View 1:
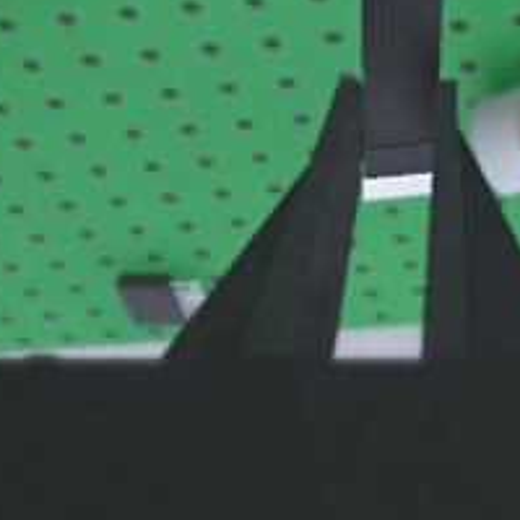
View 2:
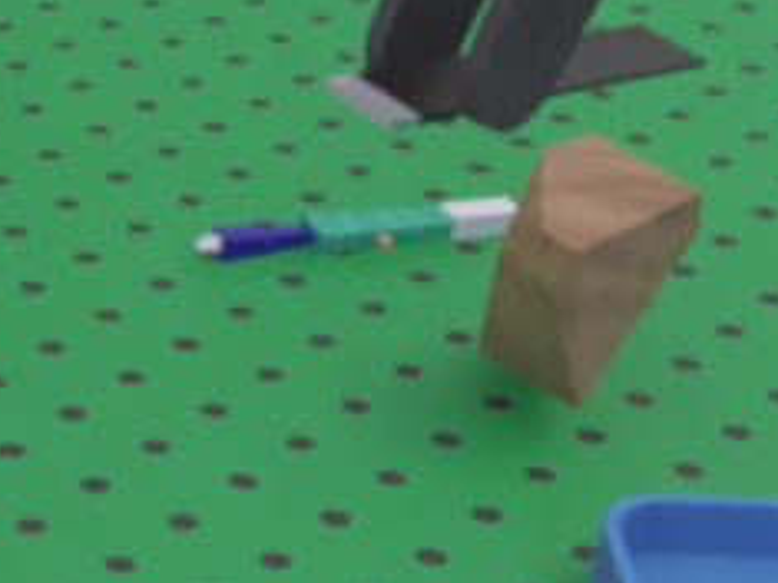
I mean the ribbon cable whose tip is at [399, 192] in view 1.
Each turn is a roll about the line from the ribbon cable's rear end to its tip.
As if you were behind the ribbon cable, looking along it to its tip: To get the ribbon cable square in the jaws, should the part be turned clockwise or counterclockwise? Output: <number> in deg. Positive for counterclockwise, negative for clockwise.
-9
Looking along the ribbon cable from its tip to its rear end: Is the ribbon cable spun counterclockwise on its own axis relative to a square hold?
No
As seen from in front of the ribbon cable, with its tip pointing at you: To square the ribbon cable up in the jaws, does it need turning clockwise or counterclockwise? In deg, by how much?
Counterclockwise, 9°
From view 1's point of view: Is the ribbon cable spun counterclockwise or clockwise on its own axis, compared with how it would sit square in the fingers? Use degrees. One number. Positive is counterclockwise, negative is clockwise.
9
